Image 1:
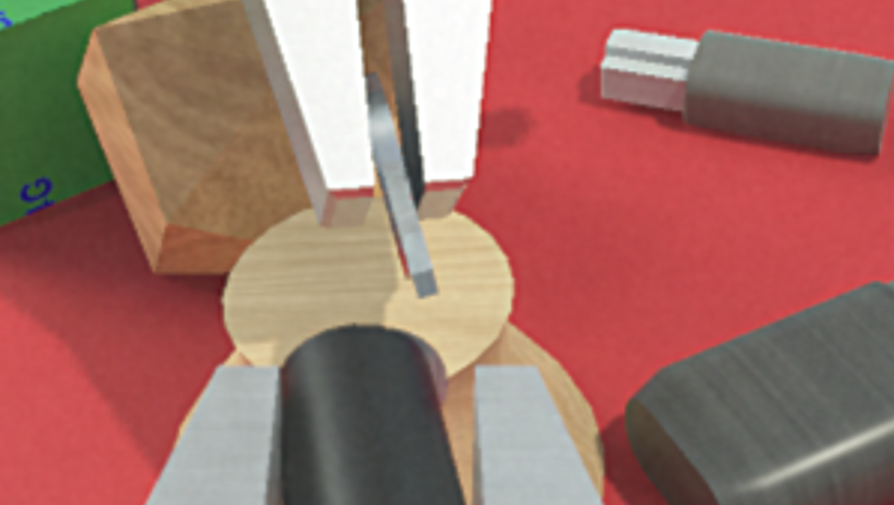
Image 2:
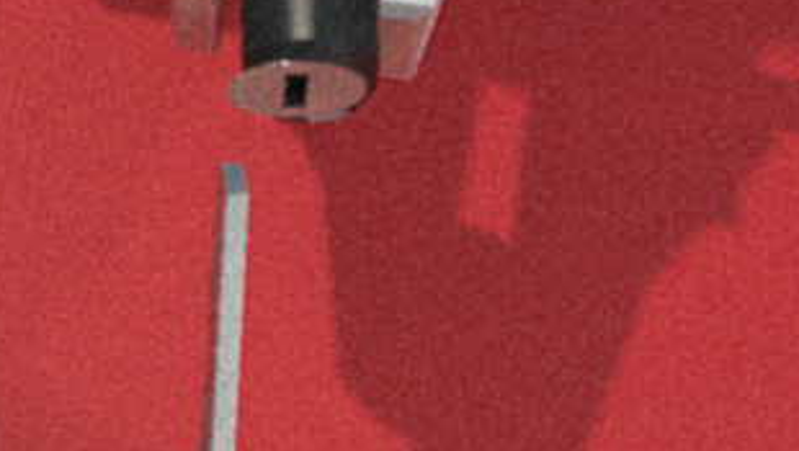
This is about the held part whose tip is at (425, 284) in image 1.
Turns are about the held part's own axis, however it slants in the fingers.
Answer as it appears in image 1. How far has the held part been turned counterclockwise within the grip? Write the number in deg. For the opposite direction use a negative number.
11.3
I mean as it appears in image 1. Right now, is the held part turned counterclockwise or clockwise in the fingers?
Counterclockwise
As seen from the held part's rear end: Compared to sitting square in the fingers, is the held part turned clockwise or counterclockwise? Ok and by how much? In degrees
Clockwise, 11.3°
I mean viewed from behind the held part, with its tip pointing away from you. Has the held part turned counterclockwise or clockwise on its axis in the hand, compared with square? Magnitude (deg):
Clockwise, 11.3°
